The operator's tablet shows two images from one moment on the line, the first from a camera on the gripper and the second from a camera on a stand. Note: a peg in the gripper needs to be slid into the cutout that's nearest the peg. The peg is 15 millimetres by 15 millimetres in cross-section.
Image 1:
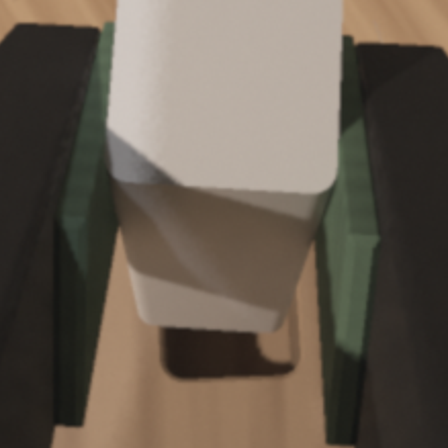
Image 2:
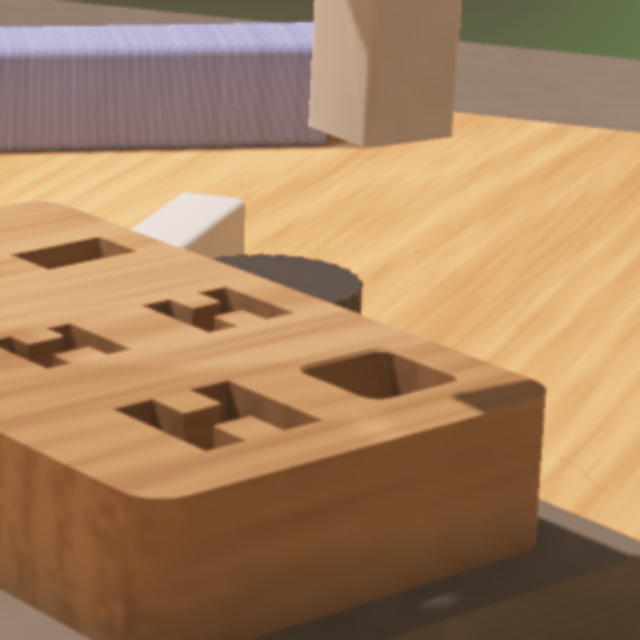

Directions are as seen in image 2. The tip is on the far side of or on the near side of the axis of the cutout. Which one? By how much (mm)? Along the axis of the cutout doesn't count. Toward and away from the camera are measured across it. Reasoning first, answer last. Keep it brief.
Tip at (380, 130), cutout at (379, 372)
Gap along the axis ≈ 34.5 mm
Pushed straight in, it lands at (369, 368)
Its miss has a component of 3.5 px to the far side
Scale that way ≈ 2.28 px/mm
Offset = 3.5 / 2.28 = 1.5 mm
So: far side, 1.5 mm
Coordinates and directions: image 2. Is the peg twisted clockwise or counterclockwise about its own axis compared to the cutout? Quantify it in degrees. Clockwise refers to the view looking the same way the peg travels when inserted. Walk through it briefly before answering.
Across its tip, its midline runs from (335, 136) to (424, 124)
Matched to the cutout, that would run from (339, 137) to (420, 123)
So it's rolled about 6° clockwise
So: clockwise, 6°
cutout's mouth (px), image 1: (229, 308)
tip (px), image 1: (214, 256)
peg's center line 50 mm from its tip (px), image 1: (223, 110)
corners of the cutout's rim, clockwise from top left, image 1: (159, 244), (293, 238), (302, 374), (164, 379)
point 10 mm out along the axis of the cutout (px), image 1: (231, 295)
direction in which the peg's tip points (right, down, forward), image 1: [0.03, 0.30, 0.95]
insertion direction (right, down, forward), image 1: [0.03, 0.29, 0.96]
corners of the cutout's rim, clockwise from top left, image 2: (294, 368), (384, 346), (465, 377), (375, 401)
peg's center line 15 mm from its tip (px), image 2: (386, 21)
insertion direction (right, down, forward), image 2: [-0.01, 0.92, 0.39]
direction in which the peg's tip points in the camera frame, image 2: [-0.02, 0.92, 0.38]
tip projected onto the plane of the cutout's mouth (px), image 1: (212, 309)
